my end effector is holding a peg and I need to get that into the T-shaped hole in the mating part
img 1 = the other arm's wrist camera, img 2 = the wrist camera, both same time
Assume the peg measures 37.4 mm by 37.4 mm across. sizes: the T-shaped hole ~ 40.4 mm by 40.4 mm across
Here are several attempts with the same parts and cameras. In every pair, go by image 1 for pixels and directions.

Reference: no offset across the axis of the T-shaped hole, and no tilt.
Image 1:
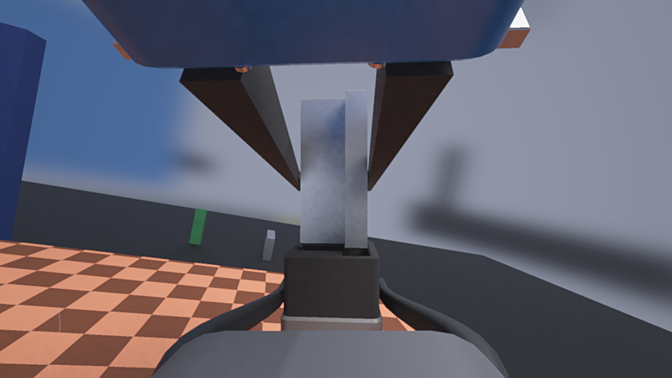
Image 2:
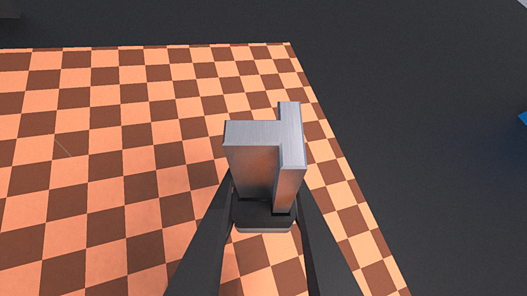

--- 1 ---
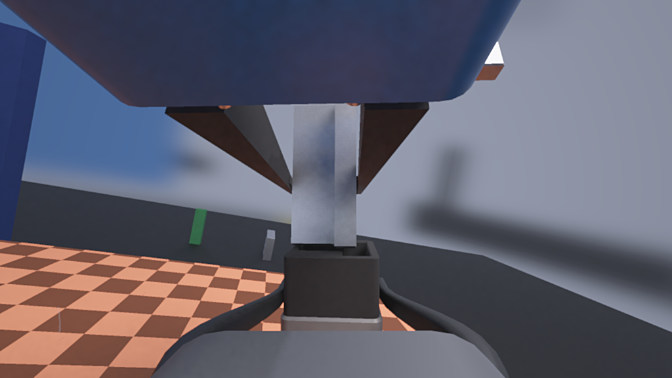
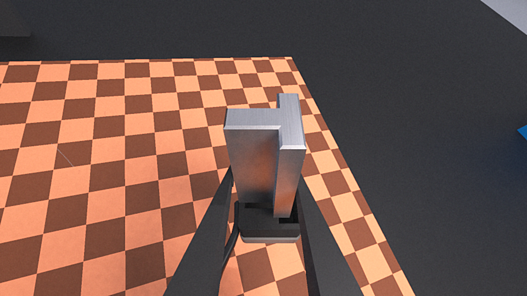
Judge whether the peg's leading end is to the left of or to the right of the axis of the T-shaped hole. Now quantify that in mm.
Left, 5.5 mm

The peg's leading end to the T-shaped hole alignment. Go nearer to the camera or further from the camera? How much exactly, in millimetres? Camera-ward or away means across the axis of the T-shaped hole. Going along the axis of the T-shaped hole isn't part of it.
Nearer, 1.6 mm

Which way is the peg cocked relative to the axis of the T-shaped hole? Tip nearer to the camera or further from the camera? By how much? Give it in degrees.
Nearer, 5 degrees

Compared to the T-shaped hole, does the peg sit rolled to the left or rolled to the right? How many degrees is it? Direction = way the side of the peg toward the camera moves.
0 degrees
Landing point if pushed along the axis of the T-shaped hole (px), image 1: (324, 247)
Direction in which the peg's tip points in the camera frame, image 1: [0.00, 1.00, -0.10]

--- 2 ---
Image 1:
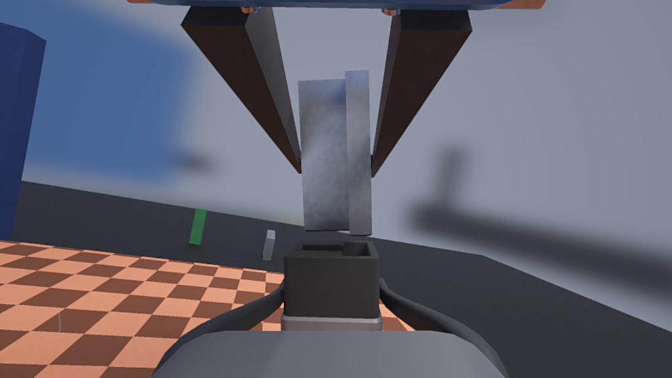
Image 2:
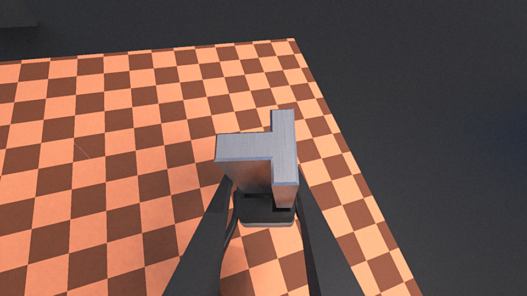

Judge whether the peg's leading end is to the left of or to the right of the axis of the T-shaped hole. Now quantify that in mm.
Right, 2.4 mm

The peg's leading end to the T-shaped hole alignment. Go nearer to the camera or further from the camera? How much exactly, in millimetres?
Further, 1.1 mm

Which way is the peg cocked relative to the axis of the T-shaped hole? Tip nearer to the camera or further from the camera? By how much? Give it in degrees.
Further, 6 degrees

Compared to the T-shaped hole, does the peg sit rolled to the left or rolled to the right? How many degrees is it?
0 degrees
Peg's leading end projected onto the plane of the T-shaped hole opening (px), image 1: (337, 247)
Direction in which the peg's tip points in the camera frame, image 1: [0.03, 1.00, 0.09]

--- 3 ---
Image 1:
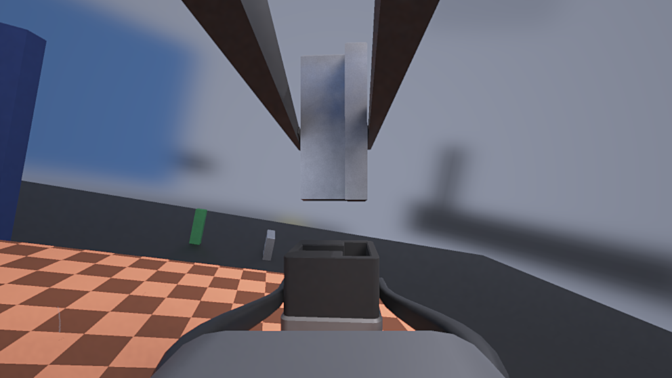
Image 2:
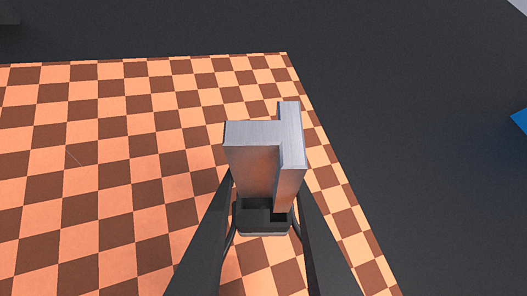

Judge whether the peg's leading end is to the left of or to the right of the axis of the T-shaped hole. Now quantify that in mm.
Right, 0.1 mm

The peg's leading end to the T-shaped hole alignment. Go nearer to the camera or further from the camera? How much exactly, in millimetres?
0.0 mm

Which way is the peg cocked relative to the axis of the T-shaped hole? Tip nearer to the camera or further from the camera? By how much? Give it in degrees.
0 degrees

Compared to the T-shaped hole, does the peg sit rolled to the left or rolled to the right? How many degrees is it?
0 degrees
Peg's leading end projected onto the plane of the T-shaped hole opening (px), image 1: (334, 247)
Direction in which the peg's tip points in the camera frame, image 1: [0.00, 1.00, -0.01]

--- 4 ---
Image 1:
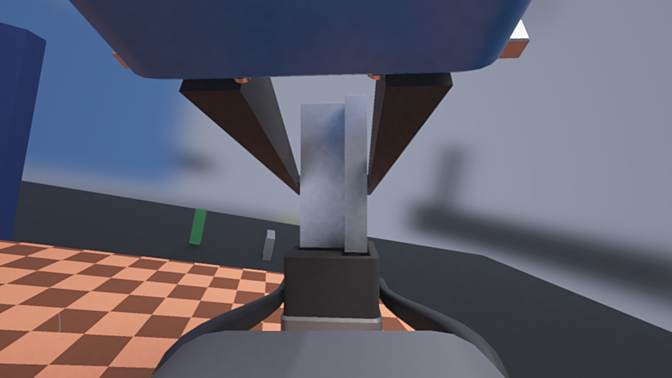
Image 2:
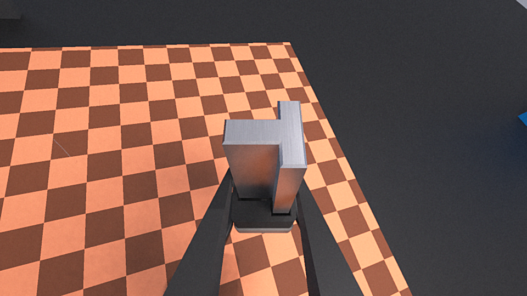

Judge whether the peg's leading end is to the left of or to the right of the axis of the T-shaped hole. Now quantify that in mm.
Left, 0.1 mm

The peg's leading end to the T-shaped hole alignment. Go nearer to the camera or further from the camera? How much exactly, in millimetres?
Nearer, 0.1 mm

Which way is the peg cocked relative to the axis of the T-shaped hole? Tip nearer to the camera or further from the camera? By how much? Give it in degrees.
0 degrees

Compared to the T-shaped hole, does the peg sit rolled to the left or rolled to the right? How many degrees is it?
0 degrees
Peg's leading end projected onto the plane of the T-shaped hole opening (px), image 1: (333, 247)
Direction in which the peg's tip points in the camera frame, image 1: [0.00, 1.00, -0.02]

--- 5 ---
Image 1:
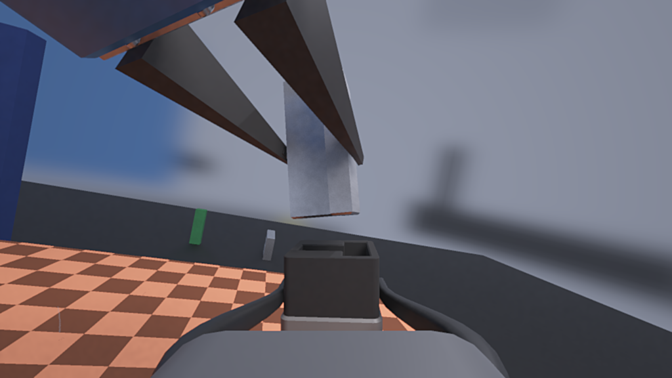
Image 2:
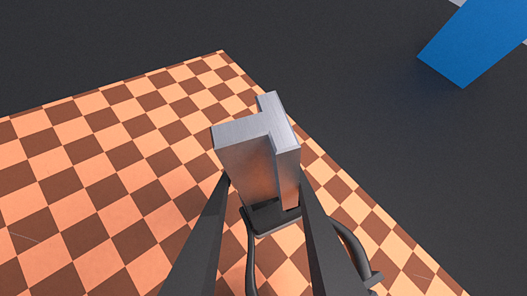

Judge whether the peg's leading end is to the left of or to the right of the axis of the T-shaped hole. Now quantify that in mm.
Left, 5.1 mm

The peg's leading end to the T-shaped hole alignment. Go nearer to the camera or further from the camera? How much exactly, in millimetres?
Further, 2.3 mm

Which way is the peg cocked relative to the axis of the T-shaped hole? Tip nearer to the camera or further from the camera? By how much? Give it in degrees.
Nearer, 6 degrees

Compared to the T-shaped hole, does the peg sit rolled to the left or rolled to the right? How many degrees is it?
Left, 7 degrees
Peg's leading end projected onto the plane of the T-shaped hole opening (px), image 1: (325, 248)
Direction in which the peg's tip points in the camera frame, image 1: [0.07, 0.99, -0.12]
